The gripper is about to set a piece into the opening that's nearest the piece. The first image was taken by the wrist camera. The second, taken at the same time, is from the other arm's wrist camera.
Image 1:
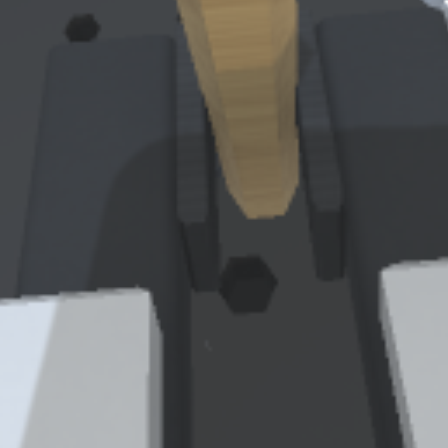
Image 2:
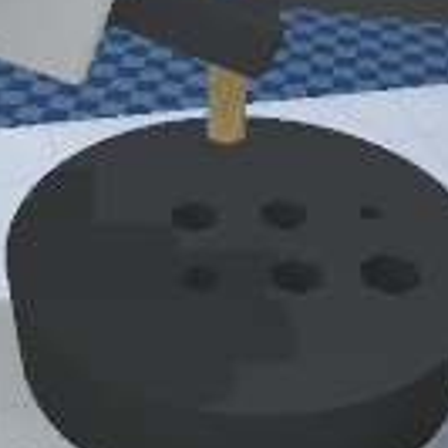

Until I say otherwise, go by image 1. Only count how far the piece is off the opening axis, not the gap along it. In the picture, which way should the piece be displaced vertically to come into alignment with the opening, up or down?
Down
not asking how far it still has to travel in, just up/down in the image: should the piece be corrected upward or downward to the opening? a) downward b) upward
a
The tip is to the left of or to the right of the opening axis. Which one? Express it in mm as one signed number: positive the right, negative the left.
+3.8
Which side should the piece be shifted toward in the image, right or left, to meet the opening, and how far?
Left, 3.8 mm
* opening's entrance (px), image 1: (246, 284)
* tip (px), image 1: (263, 186)
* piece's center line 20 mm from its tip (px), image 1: (255, 131)
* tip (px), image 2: (225, 133)
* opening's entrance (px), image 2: (201, 278)
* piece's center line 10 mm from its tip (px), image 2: (226, 85)
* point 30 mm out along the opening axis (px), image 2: (203, 161)
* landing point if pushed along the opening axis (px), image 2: (220, 290)
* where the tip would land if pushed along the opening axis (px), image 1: (272, 254)
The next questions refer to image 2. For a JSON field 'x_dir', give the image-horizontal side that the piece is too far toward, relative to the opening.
right
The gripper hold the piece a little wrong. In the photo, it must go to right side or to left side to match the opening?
Left side
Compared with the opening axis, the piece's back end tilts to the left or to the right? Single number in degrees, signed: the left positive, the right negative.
0
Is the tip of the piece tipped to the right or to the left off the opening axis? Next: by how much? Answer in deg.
0 degrees
